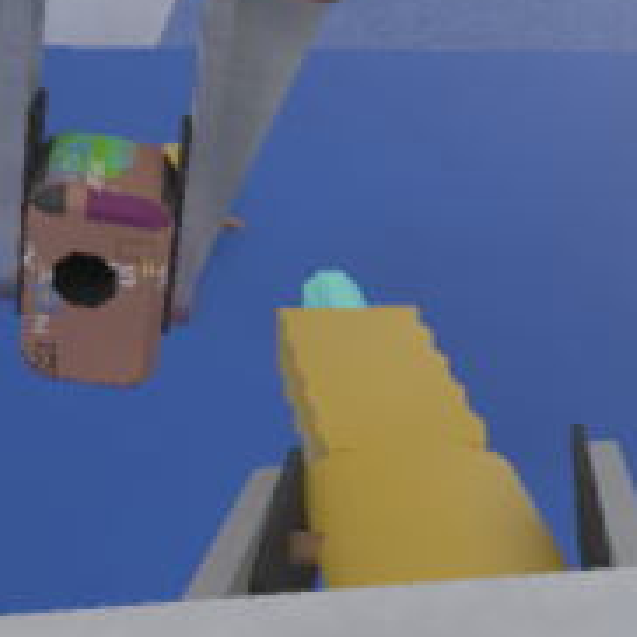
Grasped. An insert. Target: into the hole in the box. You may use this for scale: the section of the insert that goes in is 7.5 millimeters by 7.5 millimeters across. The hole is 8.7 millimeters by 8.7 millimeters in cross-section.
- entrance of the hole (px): (84, 280)
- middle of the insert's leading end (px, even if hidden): (329, 296)
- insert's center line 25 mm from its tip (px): (358, 364)
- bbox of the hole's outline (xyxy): [51, 251, 117, 307]
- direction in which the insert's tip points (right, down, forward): [-0.25, -0.48, 0.84]
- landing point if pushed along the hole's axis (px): (327, 274)
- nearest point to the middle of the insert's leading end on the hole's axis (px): (81, 302)
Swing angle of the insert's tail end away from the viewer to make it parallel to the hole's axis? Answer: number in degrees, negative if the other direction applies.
13
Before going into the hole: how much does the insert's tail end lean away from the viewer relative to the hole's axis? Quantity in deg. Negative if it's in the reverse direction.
-13
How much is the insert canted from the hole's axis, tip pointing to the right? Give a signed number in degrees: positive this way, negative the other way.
-5
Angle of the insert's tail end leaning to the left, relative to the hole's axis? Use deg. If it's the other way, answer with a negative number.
-5
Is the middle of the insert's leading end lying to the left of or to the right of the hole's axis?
right
